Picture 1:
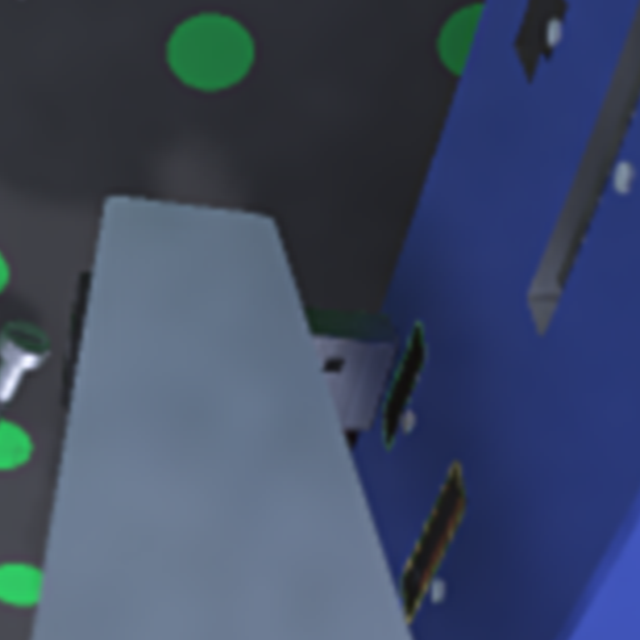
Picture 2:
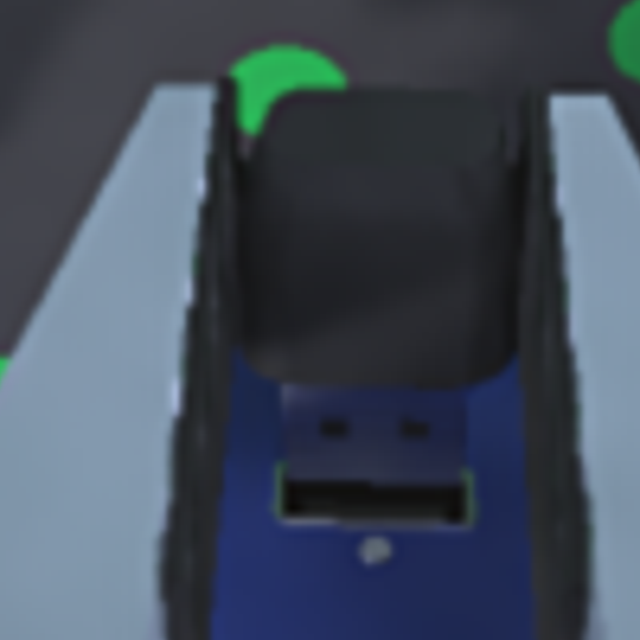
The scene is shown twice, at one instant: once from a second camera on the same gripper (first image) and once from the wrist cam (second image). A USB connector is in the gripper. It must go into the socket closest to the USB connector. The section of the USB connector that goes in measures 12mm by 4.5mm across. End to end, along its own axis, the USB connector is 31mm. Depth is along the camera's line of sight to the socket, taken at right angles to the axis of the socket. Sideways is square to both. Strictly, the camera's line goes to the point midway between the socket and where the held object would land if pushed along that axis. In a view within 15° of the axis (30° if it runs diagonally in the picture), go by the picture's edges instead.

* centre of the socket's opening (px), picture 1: [403, 386]
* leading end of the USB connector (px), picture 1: [382, 373]
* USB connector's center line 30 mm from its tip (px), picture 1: [74, 341]
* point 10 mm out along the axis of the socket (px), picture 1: [303, 374]
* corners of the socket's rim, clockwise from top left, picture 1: [418, 322], [425, 355], [388, 447], [383, 414]
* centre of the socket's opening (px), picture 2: [374, 495]
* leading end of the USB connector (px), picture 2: [373, 459]
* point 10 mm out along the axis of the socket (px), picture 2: [383, 397]
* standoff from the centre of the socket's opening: 1.9 mm
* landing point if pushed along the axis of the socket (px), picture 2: [372, 477]
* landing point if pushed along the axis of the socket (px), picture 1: [401, 376]

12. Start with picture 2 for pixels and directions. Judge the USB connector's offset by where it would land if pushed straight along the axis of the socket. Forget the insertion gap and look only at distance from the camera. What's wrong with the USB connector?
Too far from the camera.

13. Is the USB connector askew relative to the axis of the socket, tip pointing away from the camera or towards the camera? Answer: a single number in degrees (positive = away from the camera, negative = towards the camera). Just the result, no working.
1

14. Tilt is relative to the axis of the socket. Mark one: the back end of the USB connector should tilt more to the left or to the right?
right

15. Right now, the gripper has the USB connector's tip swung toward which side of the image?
Right

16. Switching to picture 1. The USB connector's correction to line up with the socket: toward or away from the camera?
Toward

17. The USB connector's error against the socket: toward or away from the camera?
Away
